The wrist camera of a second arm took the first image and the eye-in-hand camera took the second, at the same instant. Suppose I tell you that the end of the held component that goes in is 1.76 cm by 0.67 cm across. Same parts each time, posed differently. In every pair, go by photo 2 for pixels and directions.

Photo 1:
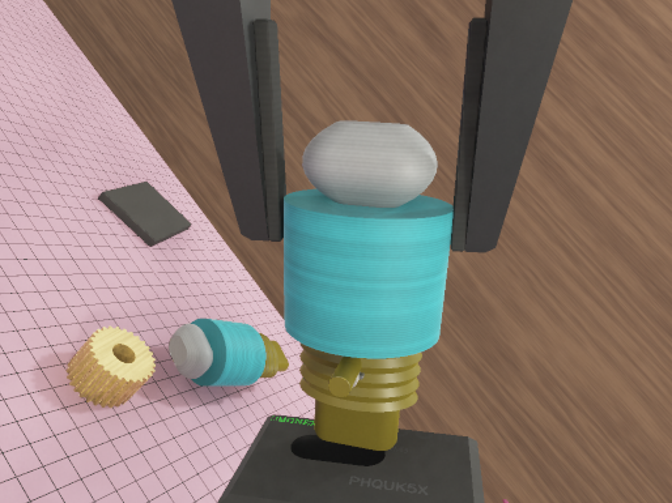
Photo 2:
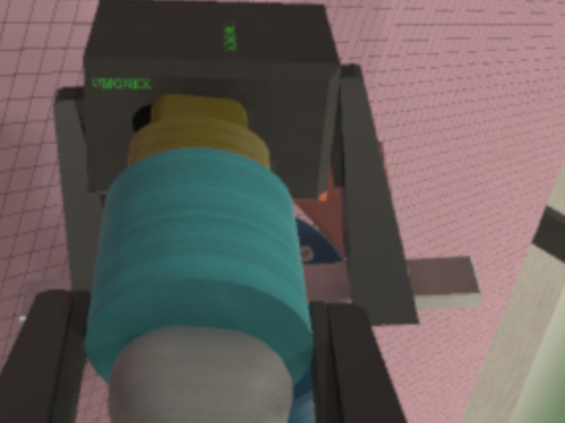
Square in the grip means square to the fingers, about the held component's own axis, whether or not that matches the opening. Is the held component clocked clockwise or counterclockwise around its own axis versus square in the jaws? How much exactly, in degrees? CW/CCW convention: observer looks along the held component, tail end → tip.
clockwise, 5 deg
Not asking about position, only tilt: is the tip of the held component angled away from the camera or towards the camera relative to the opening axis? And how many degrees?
towards, 3 deg
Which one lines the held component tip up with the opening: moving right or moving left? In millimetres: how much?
left, 3 mm
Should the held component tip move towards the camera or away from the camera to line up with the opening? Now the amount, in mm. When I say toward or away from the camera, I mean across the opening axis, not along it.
away, 4 mm
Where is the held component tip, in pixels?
[199, 110]
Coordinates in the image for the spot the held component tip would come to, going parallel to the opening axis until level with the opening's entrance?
[199, 107]

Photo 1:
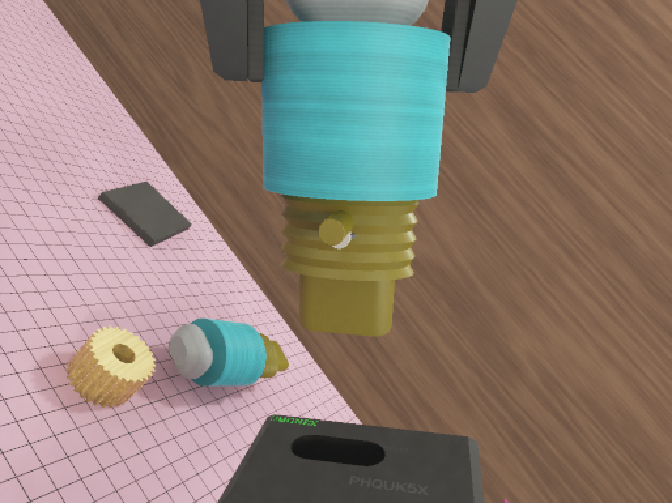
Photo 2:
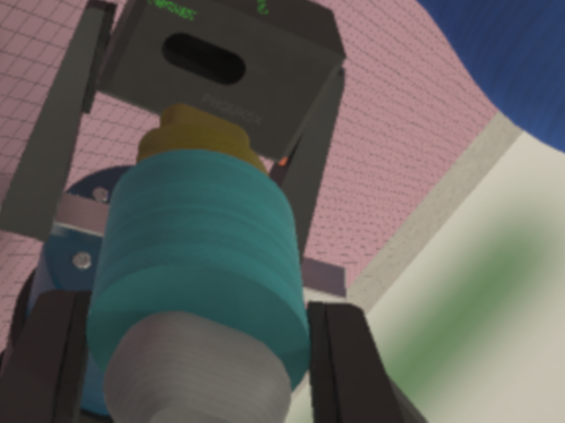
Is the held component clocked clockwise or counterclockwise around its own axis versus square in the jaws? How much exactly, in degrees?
clockwise, 23 deg
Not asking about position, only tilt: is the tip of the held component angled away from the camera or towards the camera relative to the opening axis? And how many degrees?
0 deg
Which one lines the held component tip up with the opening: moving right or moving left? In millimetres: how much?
left, 1 mm
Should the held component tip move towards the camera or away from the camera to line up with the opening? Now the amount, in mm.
0 mm
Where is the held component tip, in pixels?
[204, 127]
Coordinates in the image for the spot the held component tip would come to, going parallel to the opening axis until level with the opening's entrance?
[207, 58]

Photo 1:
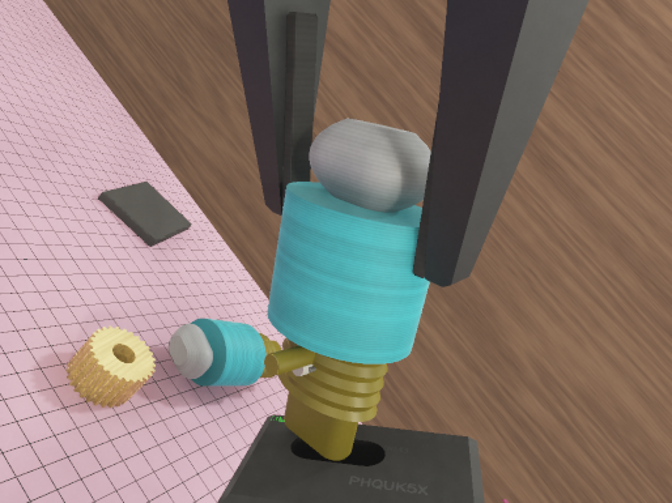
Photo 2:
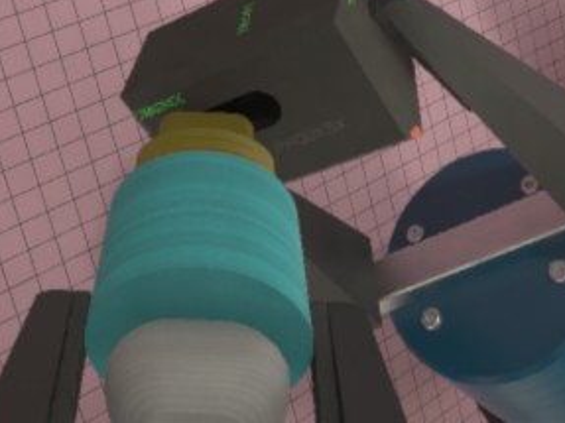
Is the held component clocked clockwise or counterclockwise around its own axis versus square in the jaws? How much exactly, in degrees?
0 deg
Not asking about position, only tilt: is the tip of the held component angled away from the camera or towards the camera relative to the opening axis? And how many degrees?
away, 6 deg
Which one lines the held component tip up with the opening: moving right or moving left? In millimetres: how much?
right, 5 mm
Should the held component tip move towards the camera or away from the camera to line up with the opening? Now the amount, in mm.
towards, 2 mm
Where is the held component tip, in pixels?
[206, 127]
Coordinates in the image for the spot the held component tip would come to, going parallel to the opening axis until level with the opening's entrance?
[207, 122]

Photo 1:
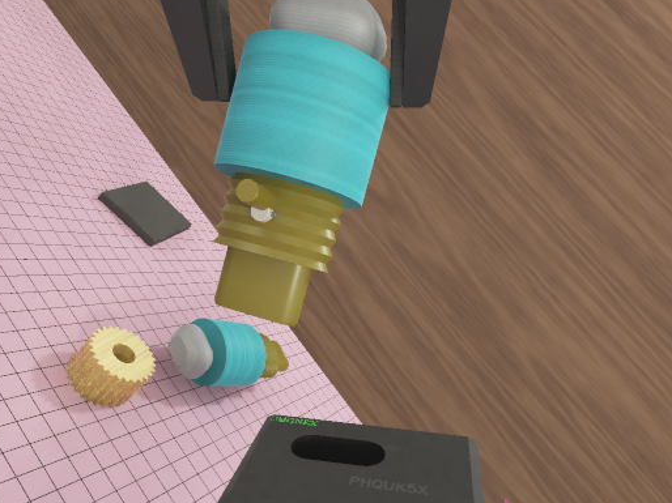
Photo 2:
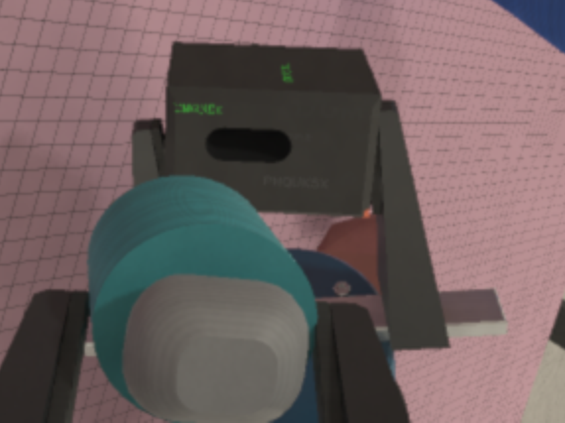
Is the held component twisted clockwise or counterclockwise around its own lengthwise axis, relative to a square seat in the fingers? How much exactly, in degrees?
clockwise, 6 deg
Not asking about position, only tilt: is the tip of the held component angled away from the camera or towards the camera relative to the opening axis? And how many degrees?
away, 19 deg
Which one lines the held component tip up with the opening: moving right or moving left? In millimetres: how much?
right, 18 mm
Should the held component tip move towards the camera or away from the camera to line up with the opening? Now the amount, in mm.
away, 2 mm
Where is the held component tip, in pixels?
[161, 208]
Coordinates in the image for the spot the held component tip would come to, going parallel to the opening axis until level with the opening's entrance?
[170, 134]

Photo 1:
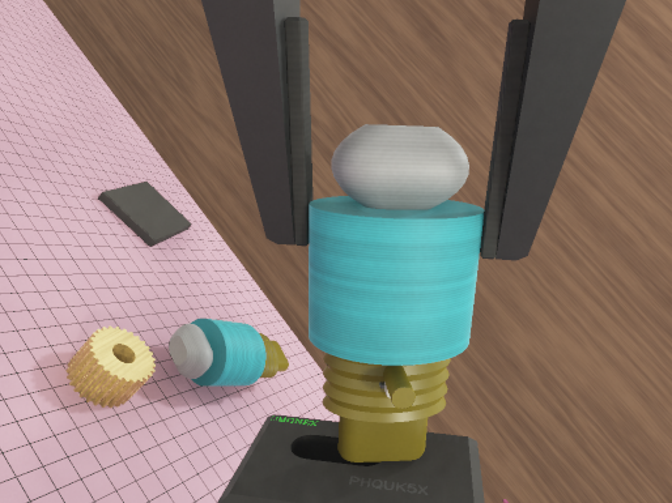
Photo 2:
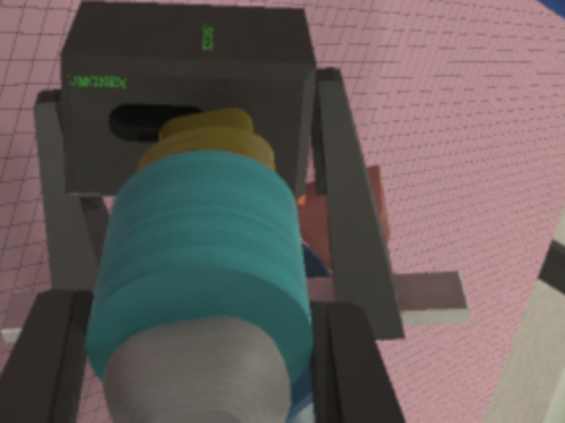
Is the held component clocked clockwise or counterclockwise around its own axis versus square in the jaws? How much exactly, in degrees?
counterclockwise, 15 deg
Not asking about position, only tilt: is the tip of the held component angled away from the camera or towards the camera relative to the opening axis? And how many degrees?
0 deg
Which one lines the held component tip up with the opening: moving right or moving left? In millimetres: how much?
left, 9 mm
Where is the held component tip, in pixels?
[206, 127]
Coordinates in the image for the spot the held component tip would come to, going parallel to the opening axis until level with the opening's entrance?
[206, 125]

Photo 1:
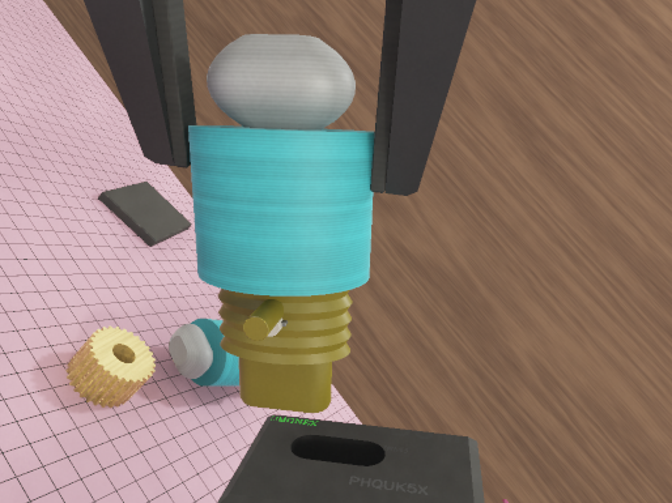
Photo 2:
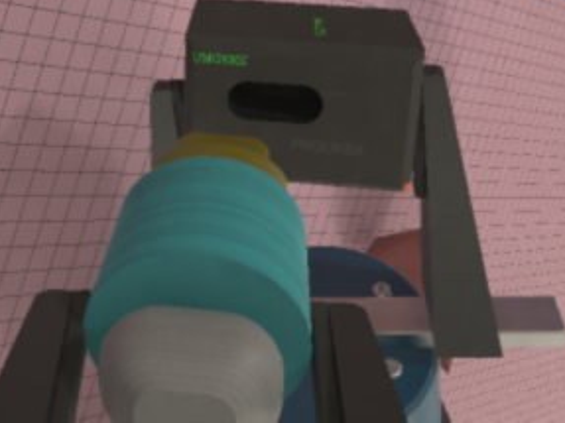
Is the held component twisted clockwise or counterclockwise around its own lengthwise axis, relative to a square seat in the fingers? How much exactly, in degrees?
0 deg
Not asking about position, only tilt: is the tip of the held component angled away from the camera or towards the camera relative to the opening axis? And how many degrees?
0 deg
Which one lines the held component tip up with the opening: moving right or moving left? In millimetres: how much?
right, 10 mm
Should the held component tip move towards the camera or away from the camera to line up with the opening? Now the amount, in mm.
towards, 5 mm
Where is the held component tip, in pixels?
[222, 150]
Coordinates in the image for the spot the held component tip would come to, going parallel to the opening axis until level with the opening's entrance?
[226, 119]
